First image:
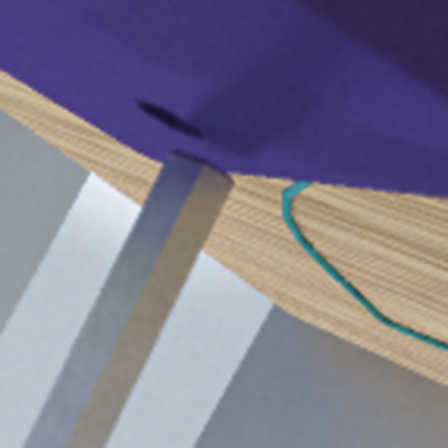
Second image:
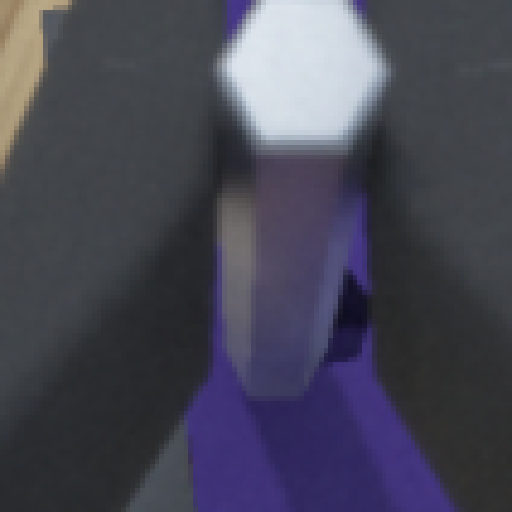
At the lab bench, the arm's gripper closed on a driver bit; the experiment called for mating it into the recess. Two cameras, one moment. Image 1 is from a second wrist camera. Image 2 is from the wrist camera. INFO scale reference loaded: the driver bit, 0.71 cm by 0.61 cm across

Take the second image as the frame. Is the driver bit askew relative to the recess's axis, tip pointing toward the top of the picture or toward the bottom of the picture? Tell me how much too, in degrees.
up, 6 degrees
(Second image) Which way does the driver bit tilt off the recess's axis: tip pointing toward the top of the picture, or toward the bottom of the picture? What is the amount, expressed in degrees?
up, 6 degrees
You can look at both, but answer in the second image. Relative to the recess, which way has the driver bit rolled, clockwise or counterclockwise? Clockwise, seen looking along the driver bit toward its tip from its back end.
clockwise
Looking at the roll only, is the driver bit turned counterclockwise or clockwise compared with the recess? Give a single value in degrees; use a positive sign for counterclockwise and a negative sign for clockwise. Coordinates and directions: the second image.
-10
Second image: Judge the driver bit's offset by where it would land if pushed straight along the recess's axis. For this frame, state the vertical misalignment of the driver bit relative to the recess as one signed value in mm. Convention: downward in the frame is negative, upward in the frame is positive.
-2.8 mm
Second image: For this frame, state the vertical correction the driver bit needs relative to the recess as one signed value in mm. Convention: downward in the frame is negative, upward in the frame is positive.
+2.8 mm
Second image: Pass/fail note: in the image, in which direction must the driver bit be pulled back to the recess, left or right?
Right
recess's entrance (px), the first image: (169, 119)
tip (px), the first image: (201, 167)
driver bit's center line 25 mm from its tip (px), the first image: (73, 425)
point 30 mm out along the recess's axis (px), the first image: (2, 417)
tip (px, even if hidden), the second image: (275, 348)
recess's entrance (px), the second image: (324, 314)
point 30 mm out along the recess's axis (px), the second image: (341, 170)
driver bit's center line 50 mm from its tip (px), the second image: (291, 184)
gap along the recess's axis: 2.5 mm
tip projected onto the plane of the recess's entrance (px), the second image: (275, 357)
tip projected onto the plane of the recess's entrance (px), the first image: (215, 142)
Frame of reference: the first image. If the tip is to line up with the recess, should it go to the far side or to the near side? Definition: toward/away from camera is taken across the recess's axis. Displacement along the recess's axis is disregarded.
far side
